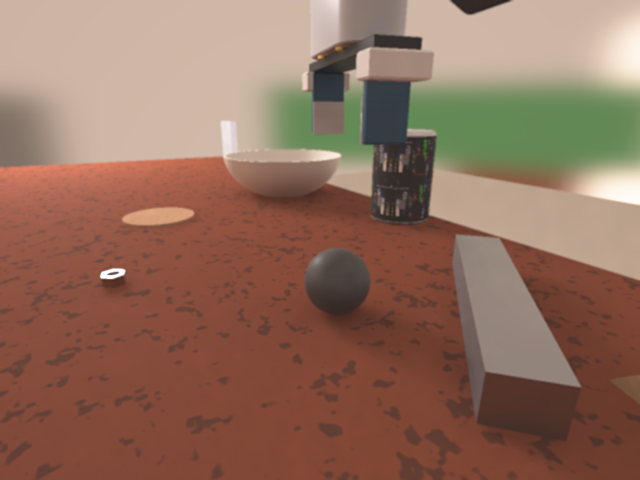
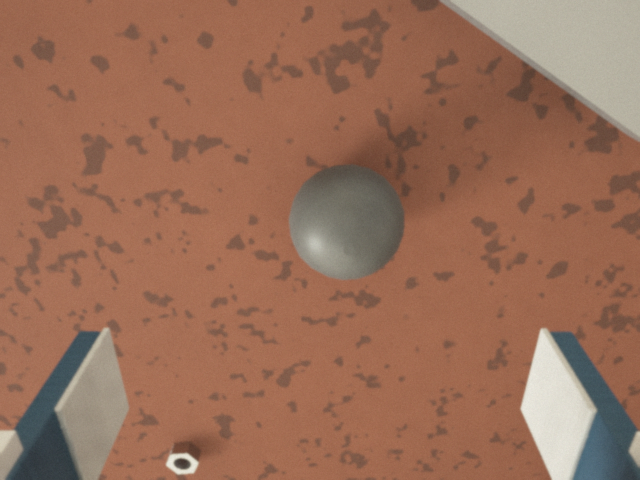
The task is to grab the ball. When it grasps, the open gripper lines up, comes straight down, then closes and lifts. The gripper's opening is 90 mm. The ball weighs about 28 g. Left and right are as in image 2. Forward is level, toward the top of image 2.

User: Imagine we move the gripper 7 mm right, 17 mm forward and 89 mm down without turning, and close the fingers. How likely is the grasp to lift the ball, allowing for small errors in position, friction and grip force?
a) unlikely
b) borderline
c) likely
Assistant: a

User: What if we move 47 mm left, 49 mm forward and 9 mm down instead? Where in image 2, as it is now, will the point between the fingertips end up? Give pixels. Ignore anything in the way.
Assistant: (76, 141)

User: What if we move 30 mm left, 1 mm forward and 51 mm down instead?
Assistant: (227, 249)

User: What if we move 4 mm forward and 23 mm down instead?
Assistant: (324, 294)

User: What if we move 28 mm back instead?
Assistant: (324, 457)
